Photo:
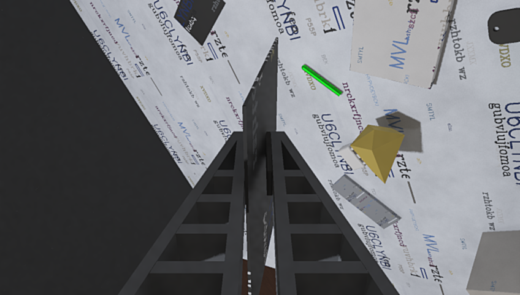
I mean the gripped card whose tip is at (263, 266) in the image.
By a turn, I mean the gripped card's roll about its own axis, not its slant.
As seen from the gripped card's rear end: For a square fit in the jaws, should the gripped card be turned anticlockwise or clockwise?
Anticlockwise
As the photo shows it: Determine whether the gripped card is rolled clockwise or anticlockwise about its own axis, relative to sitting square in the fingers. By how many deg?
Clockwise, 10.3°
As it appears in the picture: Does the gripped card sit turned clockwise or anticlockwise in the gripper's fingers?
Clockwise
